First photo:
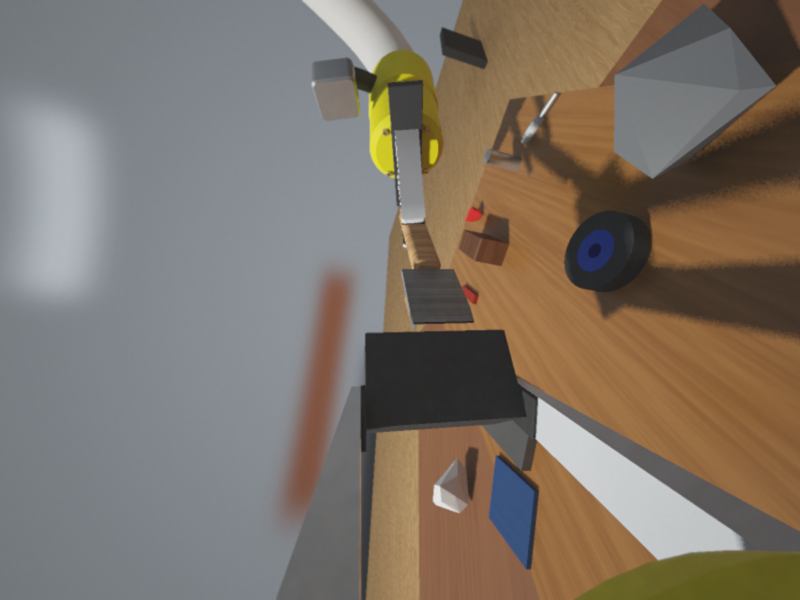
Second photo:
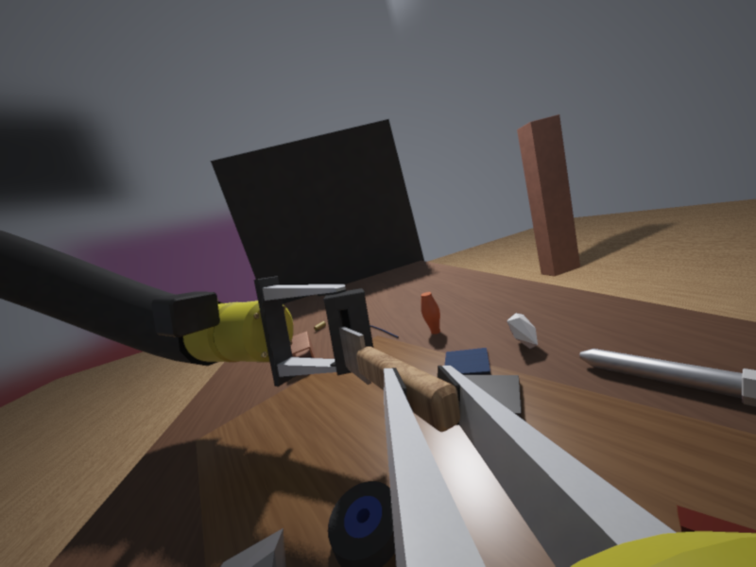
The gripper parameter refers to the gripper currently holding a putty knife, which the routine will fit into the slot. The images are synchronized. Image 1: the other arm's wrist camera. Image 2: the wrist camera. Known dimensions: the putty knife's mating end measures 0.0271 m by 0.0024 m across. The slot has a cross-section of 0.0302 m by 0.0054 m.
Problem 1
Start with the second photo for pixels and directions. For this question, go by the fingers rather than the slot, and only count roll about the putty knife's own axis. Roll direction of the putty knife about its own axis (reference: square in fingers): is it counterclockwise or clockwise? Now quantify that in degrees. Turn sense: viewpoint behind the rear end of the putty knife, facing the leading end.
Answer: Counterclockwise, 10°
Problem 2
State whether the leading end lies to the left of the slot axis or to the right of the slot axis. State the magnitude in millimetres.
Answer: Left, 3 mm
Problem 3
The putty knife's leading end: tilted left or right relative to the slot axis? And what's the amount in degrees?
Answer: Left, 20°
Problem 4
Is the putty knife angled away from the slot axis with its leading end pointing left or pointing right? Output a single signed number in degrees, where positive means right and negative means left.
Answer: -20
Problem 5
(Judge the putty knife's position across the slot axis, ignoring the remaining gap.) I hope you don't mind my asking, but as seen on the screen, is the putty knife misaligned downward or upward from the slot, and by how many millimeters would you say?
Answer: Downward, 8 mm
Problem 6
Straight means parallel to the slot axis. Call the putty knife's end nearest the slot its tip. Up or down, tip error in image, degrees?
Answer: Down 4°
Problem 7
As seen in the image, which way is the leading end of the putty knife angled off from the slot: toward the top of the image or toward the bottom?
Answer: bottom
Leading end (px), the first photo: (444, 322)
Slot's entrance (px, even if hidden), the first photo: (425, 341)
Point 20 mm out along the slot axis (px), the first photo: (420, 298)
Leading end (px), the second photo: (343, 346)
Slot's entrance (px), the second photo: (347, 331)
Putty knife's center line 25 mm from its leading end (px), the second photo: (357, 355)
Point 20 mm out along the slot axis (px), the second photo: (347, 339)
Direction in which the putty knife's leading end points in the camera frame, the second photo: [-0.44, 0.01, 0.90]
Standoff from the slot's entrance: 6 mm
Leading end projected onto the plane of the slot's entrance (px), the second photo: (343, 343)
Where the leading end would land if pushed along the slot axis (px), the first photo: (446, 337)
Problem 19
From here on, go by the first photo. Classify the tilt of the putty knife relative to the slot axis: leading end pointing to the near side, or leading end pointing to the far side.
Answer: Near side
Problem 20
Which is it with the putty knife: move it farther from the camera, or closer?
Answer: Move it farther from the camera, 2 mm.
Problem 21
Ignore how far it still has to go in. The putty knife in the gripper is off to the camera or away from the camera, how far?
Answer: To the camera, 2 mm.
